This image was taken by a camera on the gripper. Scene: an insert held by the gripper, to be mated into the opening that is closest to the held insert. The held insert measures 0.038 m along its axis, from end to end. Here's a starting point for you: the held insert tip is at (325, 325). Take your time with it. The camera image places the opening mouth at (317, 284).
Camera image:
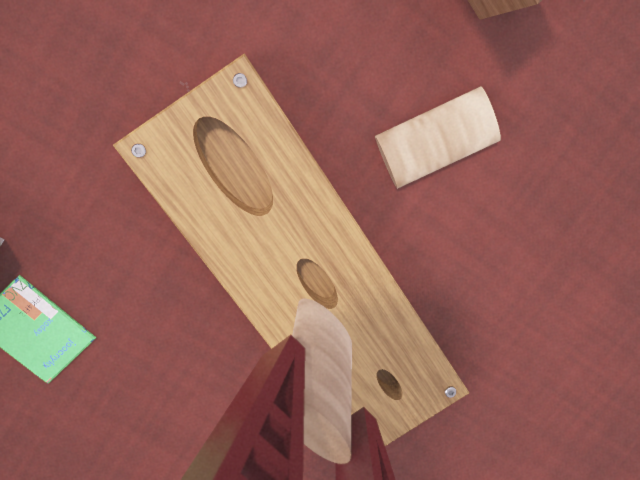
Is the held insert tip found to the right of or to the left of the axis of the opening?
Left

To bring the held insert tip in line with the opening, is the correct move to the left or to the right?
Right

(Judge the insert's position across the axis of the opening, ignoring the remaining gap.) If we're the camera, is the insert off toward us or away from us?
toward us

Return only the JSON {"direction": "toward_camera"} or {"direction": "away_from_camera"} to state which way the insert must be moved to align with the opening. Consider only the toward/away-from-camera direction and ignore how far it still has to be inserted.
{"direction": "away_from_camera"}

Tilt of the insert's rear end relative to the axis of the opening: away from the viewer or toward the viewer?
Away

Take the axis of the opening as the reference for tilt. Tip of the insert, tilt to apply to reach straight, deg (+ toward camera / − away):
-5°
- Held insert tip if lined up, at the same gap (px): (333, 342)
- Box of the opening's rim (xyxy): [296, 258, 337, 308]
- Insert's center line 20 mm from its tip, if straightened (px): (335, 364)
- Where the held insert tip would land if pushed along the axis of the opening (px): (310, 270)
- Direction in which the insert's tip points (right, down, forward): [0.06, -0.39, 0.92]

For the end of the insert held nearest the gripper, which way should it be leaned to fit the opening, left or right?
right

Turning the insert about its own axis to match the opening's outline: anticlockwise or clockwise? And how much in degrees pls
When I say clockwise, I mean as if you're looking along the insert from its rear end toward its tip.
7 degrees clockwise
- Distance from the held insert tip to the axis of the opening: 5 mm
